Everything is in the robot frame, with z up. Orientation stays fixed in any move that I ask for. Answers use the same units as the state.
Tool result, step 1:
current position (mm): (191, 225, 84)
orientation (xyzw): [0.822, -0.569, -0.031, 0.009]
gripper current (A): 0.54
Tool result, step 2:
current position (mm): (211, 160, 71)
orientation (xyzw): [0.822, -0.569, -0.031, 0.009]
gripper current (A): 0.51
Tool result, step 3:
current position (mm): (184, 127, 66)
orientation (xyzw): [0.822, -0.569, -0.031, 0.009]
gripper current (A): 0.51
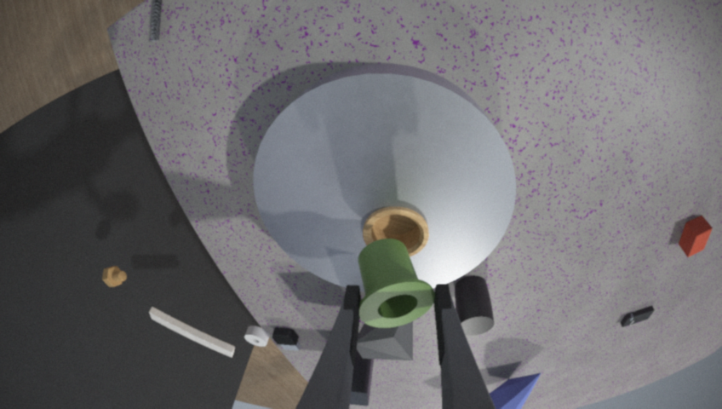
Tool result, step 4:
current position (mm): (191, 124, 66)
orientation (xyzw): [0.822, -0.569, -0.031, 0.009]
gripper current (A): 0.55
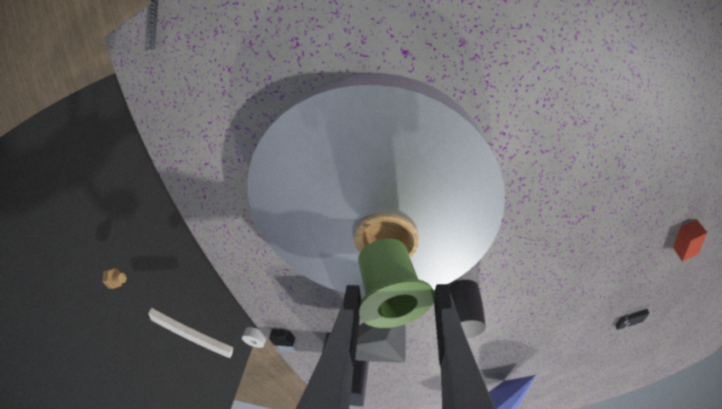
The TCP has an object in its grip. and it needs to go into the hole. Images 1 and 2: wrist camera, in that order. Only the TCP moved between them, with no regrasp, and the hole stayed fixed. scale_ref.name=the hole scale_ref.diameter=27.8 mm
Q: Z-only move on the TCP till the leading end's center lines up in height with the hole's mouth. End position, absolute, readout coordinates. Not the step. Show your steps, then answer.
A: Now at (191, 124, 66)
Move by (0, 0, -12)
x: 191 + 0 = 191
y: 124 + 0 = 124
z: 66 - 12 = 54
Final answer: (191, 124, 54)

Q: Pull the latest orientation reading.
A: [0.822, -0.569, -0.031, 0.009]

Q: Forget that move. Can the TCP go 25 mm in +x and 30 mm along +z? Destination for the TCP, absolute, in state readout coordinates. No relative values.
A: (216, 124, 96)
